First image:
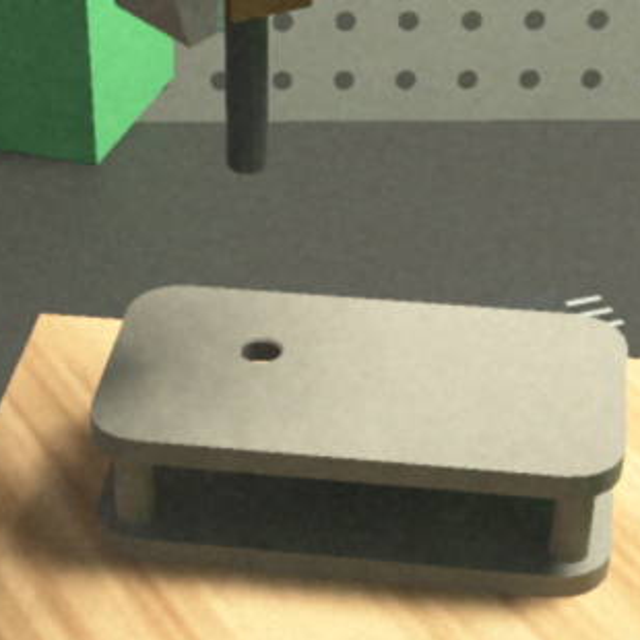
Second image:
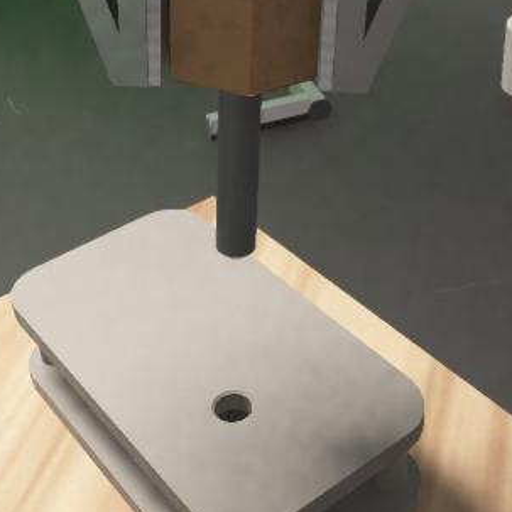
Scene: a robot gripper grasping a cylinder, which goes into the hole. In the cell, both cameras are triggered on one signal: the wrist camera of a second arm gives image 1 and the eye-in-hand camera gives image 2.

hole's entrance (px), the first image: (260, 349)
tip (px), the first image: (247, 167)
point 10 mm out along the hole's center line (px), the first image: (260, 284)
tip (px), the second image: (235, 252)
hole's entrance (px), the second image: (232, 405)
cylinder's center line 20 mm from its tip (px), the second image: (239, 109)
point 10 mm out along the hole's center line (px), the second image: (227, 355)
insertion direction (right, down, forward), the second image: [0.07, 0.83, 0.55]
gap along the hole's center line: 27.7 mm
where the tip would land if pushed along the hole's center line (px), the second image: (249, 404)
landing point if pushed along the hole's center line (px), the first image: (248, 357)
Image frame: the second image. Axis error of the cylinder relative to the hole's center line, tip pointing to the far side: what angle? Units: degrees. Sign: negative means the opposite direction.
-5.4
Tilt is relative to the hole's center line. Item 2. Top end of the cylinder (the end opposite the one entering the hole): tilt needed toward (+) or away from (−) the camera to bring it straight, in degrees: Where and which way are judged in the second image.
5.4°
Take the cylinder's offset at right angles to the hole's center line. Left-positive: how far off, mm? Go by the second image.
-2.4 mm
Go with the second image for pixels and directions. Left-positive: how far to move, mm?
2.4 mm
